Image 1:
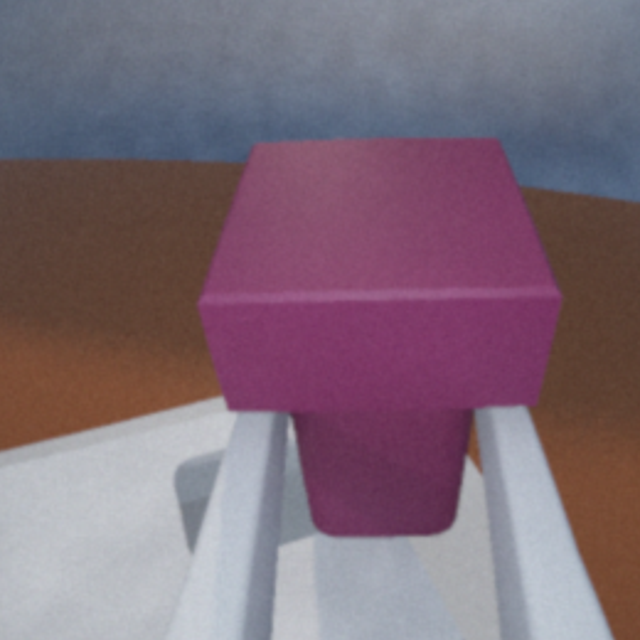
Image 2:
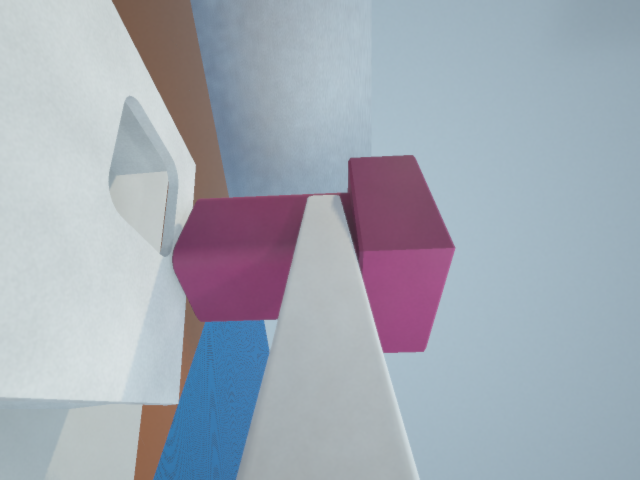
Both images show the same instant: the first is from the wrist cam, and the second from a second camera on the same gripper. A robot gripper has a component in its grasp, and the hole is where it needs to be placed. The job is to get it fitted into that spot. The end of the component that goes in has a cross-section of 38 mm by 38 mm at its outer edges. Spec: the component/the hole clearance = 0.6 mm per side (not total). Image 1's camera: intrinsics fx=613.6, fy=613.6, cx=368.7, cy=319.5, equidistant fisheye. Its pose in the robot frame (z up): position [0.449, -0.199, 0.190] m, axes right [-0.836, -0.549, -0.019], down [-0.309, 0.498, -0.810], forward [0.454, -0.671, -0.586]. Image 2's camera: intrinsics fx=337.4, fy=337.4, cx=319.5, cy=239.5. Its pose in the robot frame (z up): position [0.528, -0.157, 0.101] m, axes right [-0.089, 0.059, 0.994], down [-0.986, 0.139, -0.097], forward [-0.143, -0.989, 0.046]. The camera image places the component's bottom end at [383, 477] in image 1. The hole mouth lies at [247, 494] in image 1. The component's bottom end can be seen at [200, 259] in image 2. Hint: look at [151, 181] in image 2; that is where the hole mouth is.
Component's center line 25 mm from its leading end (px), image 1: [382, 419]
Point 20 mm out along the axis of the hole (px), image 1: [234, 446]
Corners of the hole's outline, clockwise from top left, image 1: [169, 463], [293, 429], [337, 528], [193, 570]
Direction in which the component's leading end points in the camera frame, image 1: [0.03, 0.75, 0.66]
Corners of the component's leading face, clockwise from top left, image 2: [199, 194], [221, 259], [200, 326], [168, 259]
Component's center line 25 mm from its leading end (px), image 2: [263, 257]
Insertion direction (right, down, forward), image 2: [-0.99, 0.10, -0.05]
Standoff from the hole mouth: 4.0 mm
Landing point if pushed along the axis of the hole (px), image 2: [189, 260]
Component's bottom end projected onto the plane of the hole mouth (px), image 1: [383, 486]
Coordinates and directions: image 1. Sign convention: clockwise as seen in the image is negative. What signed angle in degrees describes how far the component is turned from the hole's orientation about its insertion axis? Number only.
-22
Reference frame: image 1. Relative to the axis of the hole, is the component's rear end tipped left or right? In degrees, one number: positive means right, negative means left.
-1
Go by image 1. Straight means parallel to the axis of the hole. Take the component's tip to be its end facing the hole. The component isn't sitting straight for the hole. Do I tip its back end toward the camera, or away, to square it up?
Away
